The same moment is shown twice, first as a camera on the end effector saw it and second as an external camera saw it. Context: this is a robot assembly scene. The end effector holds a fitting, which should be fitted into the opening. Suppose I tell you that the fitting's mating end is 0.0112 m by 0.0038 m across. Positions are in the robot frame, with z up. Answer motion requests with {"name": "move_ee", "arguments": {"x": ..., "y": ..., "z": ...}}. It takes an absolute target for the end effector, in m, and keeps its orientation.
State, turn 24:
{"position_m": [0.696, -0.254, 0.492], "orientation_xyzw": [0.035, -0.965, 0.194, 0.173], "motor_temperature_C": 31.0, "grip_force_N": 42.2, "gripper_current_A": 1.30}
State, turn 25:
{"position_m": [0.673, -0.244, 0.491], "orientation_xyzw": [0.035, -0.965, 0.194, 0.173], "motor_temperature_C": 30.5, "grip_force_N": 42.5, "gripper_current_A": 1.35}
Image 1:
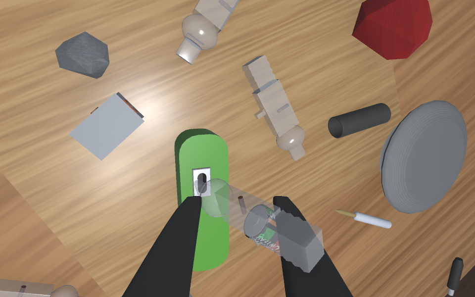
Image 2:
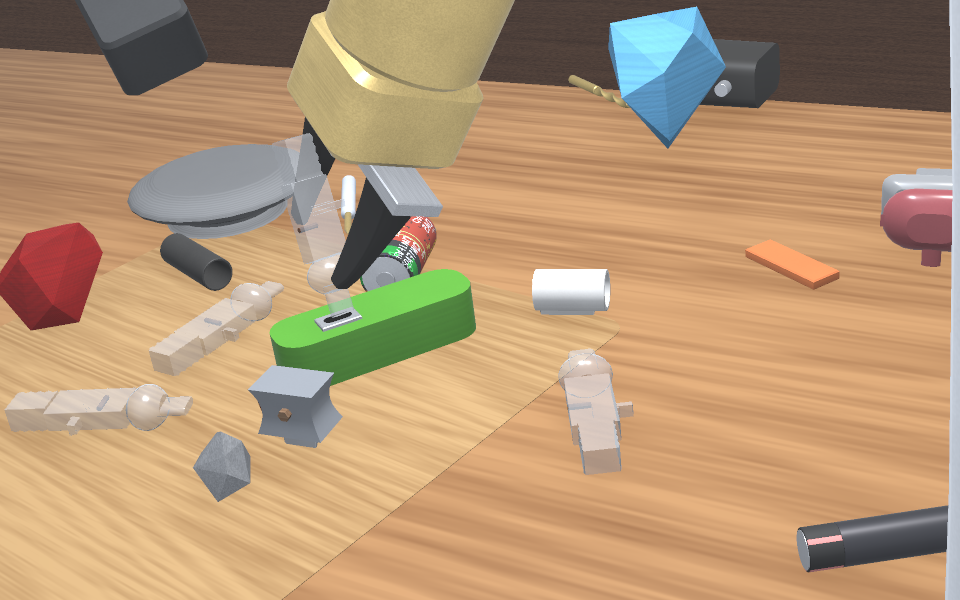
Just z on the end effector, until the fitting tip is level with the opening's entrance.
{"name": "move_ee", "arguments": {"x": 0.673, "y": -0.244, "z": 0.489}}
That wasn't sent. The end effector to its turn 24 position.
{"name": "move_ee", "arguments": {"x": 0.696, "y": -0.254, "z": 0.492}}
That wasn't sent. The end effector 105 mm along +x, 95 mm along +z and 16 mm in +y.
{"name": "move_ee", "arguments": {"x": 0.778, "y": -0.228, "z": 0.586}}
